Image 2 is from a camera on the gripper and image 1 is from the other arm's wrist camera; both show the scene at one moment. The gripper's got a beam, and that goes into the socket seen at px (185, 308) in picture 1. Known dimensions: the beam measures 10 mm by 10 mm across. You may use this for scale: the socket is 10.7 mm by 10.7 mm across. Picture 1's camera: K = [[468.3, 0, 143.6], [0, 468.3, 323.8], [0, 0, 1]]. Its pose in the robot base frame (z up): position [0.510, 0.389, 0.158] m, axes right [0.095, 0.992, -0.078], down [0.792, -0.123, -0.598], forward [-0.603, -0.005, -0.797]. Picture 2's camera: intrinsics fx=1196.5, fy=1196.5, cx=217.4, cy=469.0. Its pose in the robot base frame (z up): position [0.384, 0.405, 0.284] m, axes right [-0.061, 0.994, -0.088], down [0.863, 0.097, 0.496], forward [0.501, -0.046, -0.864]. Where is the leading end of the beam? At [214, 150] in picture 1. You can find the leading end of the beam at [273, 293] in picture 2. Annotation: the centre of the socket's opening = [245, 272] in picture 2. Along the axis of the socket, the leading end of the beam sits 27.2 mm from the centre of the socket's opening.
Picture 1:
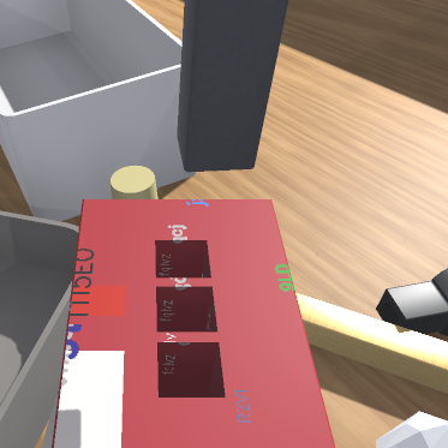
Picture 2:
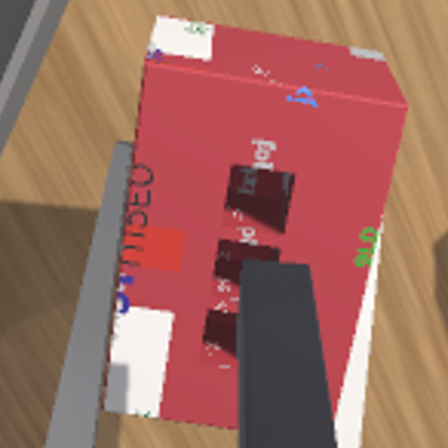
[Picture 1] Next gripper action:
Twist the beam 4 degrees clockwise, as seen from its tail end. Shift the beam 1 mm left and 8 mm to the near side. Then guide it straight in.
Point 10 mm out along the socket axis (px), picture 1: [190, 270]
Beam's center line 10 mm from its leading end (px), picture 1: [223, 80]
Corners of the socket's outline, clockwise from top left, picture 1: [156, 286], [212, 286], [217, 332], [157, 332]
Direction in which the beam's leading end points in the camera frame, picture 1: [0.00, 0.61, 0.79]
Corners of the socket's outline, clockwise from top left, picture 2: [219, 238], [281, 248], [270, 306], [209, 297]
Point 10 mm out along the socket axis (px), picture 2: [245, 295]
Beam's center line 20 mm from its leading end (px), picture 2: [277, 349]
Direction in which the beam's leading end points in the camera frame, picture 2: [0.01, -0.50, 0.87]
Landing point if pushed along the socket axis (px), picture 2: [268, 232]
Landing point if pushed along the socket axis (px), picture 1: [197, 277]
